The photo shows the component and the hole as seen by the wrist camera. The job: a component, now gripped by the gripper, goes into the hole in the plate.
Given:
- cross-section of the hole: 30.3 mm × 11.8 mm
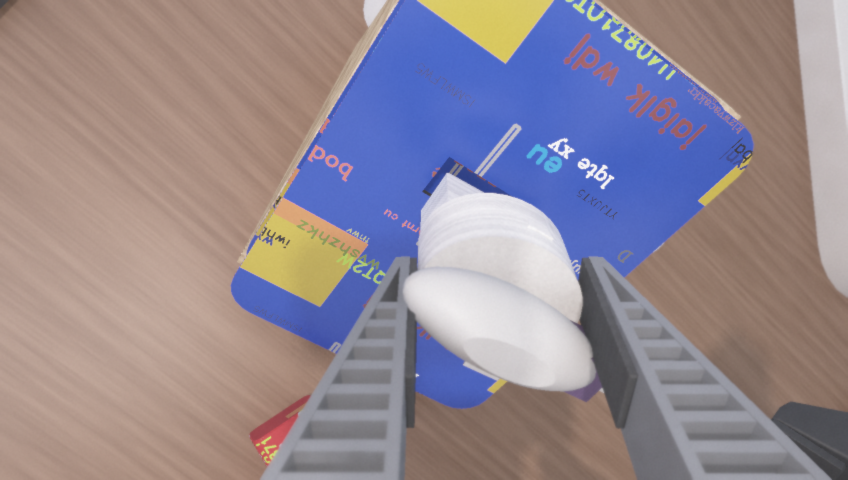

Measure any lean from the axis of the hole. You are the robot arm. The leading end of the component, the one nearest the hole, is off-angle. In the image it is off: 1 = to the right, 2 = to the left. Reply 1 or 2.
2
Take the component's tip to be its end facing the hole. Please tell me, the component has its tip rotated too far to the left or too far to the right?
Too far to the left.
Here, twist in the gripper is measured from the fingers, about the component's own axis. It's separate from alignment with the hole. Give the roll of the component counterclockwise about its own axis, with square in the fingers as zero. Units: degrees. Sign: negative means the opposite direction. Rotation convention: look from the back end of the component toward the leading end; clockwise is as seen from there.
-31.3
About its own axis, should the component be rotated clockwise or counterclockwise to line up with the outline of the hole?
Clockwise
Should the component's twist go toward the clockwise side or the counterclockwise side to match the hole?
clockwise
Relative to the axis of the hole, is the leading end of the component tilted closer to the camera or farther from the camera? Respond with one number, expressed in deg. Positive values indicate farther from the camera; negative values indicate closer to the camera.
2.4
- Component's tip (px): [485, 217]
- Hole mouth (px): [484, 204]
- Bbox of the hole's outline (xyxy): [421, 156, 546, 248]
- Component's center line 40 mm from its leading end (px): [504, 325]
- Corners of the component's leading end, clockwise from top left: [448, 172], [546, 227], [520, 258], [424, 208]
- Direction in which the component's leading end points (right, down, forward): [0.01, -0.53, 0.85]
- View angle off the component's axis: 30.3 degrees
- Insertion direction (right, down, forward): [0.03, -0.57, 0.82]
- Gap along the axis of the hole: 6.0 mm
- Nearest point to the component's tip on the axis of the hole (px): [486, 217]
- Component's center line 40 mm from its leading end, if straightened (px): [498, 332]
